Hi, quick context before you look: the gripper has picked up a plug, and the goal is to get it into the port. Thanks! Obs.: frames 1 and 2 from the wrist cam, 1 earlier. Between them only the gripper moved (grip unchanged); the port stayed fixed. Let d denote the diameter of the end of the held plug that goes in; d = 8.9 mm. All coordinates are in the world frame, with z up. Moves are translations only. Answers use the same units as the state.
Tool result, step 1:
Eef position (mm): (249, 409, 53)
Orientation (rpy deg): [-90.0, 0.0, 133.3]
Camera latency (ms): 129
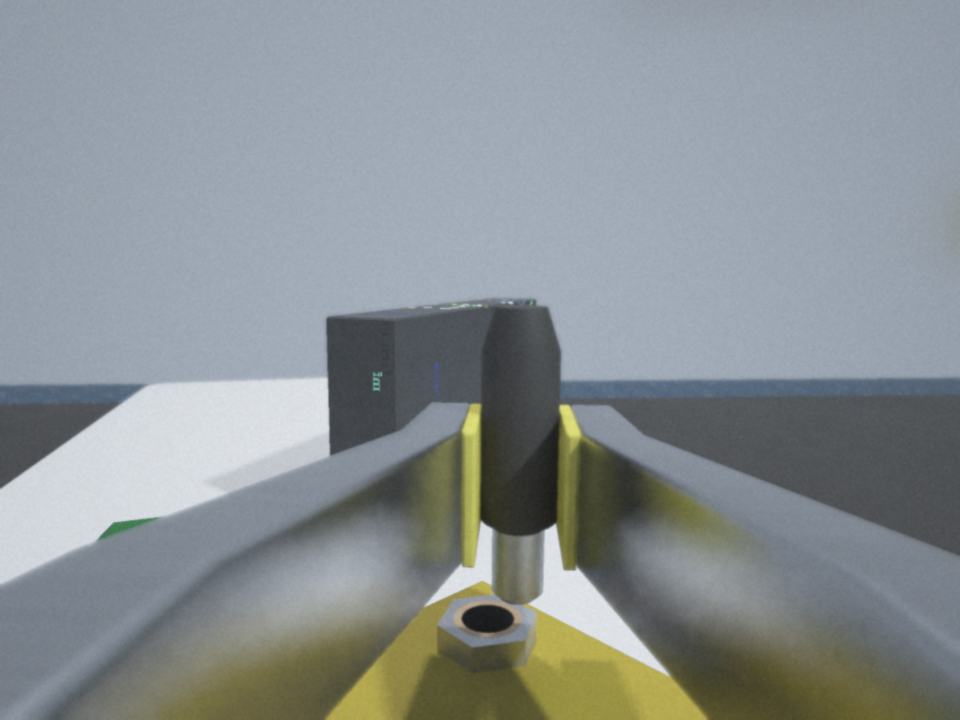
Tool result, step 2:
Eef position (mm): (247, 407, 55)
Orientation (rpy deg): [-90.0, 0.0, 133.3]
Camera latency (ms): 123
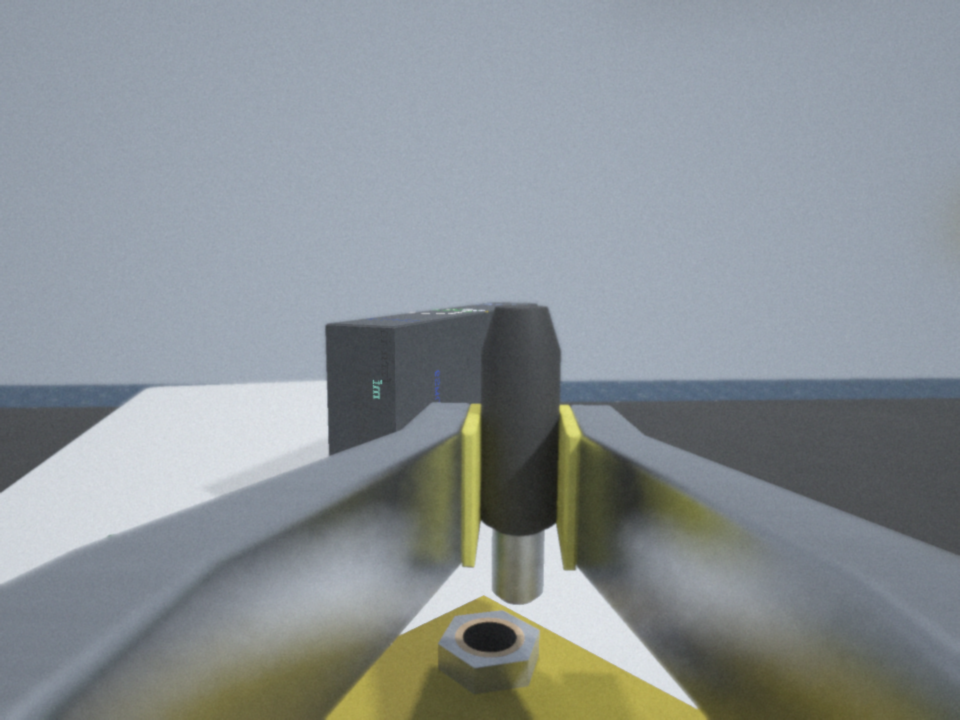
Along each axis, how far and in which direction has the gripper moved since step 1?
(-2, -2, 2)
